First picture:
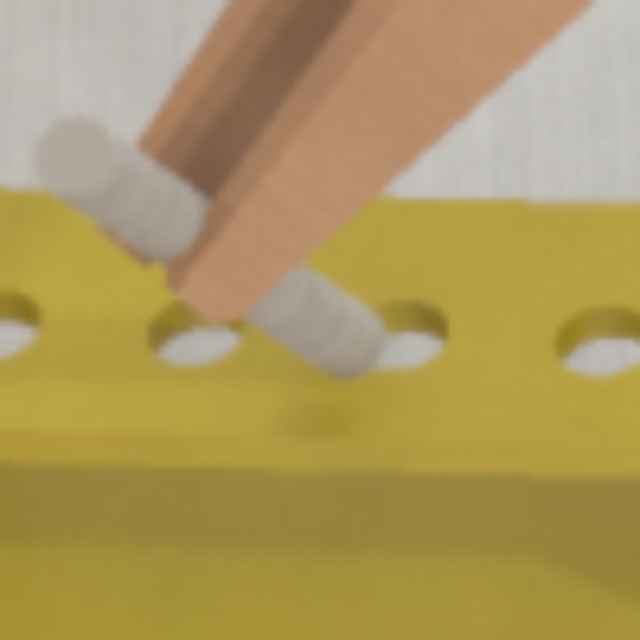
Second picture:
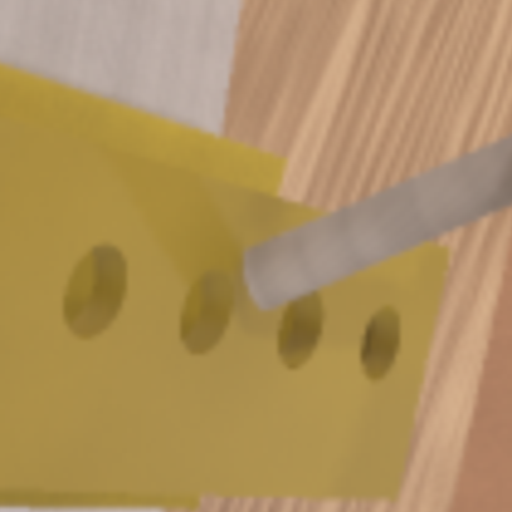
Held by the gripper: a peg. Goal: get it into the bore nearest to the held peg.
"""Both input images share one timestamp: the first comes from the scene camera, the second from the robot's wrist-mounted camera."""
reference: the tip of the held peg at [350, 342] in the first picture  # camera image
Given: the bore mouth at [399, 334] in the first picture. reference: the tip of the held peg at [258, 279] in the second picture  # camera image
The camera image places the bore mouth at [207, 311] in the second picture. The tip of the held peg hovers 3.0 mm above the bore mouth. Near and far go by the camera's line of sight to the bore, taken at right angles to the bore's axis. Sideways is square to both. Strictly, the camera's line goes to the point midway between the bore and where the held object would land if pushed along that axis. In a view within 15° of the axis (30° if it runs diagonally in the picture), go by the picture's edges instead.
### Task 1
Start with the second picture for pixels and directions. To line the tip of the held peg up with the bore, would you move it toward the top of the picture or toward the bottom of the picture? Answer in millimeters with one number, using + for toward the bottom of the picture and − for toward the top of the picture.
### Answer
4
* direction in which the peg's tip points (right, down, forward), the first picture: [0.13, 0.32, 0.94]
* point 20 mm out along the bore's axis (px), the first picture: [371, 171]
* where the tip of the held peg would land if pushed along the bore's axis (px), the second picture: [235, 274]
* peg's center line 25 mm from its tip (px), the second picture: [470, 187]

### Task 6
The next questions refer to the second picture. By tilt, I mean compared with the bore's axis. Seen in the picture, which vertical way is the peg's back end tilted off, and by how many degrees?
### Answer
Up, 32°

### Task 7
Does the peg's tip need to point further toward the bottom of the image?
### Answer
No
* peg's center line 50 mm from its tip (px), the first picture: [141, 202]
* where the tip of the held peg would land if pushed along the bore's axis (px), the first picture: [354, 366]

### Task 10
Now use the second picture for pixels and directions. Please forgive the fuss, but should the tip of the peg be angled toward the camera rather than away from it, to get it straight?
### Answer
No
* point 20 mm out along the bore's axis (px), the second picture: [366, 346]

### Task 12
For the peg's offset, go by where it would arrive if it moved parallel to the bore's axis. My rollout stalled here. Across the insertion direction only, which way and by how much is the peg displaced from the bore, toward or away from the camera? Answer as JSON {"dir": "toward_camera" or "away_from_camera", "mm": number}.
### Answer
{"dir": "away_from_camera", "mm": 3}

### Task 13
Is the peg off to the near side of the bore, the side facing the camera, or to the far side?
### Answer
far
